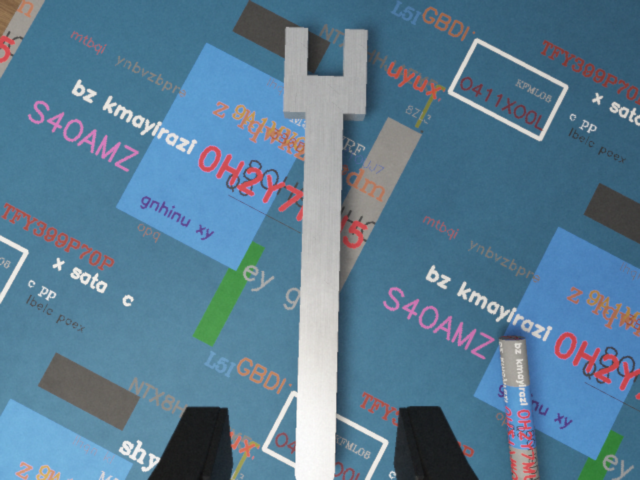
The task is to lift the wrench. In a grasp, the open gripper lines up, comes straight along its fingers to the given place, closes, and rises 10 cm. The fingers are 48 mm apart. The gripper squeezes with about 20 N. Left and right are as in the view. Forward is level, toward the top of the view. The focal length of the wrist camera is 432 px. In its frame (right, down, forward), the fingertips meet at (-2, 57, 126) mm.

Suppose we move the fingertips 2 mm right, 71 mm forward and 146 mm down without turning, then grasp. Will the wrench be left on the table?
No

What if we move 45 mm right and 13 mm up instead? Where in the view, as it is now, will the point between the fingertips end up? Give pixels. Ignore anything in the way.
(487, 456)

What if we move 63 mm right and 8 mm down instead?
(516, 424)

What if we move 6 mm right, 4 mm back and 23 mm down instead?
(331, 421)

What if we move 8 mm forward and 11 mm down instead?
(313, 396)

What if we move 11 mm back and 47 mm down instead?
(313, 414)

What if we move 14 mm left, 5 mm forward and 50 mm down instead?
(280, 371)

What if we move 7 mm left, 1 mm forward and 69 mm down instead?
(297, 370)
